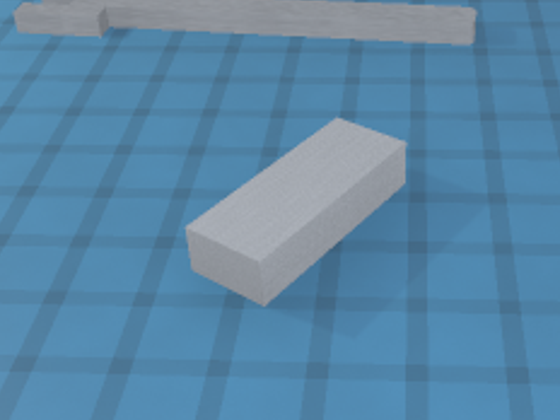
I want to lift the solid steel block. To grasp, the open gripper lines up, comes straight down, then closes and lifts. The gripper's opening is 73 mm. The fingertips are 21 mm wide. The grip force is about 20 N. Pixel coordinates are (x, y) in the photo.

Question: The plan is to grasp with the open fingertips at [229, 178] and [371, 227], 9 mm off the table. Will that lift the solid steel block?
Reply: Yes.
